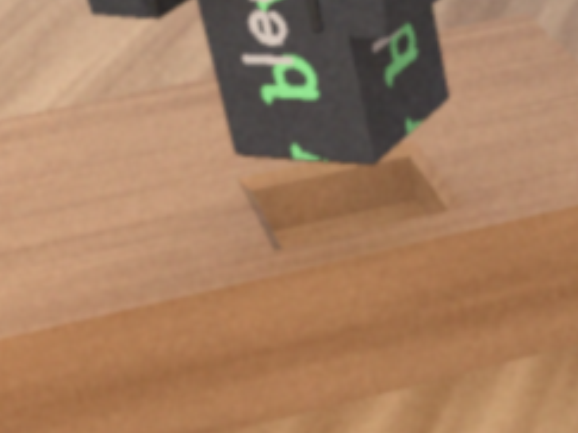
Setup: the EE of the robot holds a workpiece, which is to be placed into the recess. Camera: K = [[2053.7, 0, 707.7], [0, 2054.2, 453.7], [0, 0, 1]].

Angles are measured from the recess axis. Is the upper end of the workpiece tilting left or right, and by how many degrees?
Left, 2 degrees

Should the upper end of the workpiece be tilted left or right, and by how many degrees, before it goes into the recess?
Right, 2 degrees

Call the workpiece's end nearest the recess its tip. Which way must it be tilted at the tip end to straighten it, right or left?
left

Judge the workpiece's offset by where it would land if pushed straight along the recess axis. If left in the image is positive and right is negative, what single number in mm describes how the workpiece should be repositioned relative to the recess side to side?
+0.8 mm
